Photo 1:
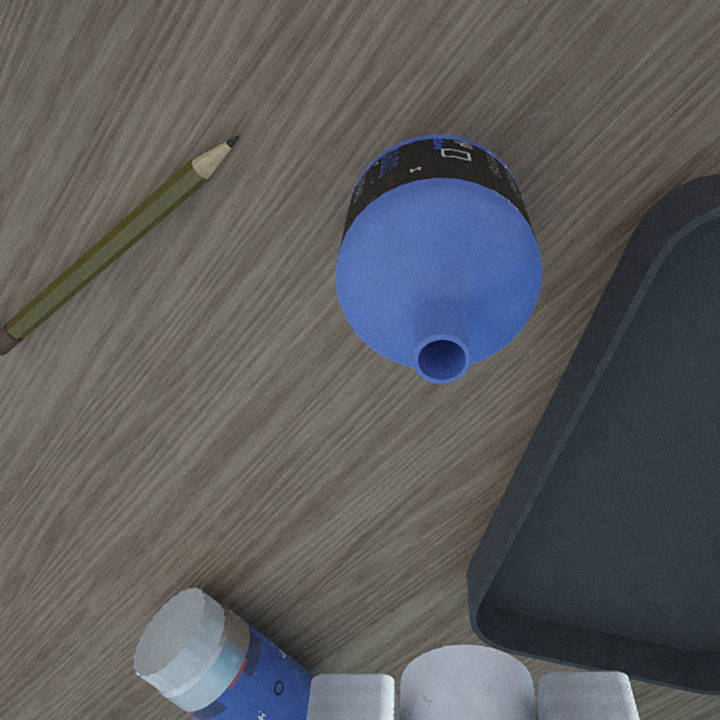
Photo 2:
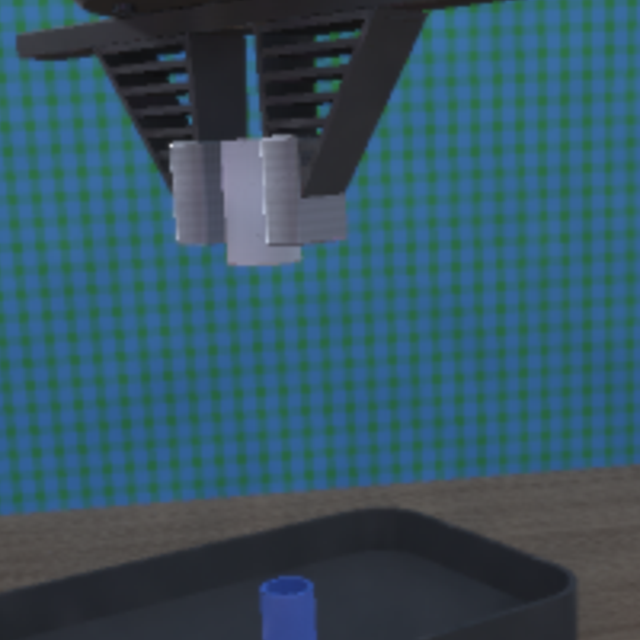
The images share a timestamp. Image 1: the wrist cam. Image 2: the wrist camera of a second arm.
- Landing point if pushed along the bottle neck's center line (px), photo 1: (445,357)
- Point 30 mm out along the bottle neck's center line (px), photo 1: (447,453)
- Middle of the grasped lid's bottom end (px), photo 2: (264,262)
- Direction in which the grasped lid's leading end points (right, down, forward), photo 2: [0.05, 0.98, 0.19]
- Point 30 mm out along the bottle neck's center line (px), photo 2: (280,459)
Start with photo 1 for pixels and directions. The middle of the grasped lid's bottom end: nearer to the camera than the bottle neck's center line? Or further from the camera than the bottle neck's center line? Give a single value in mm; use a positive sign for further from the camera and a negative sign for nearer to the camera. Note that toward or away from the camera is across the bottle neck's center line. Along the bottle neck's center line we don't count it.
-0.6
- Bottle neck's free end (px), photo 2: (286,586)
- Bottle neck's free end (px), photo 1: (441,360)
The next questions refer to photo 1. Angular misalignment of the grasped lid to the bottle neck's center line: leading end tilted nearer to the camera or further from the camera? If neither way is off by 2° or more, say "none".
none
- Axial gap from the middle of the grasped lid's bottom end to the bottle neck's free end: 74.4 mm
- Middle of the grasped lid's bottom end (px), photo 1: (465,683)
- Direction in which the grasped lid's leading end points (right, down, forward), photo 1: [0.07, -0.55, 0.83]
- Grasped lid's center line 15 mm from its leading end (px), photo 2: (260,192)
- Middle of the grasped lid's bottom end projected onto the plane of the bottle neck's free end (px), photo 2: (282,586)
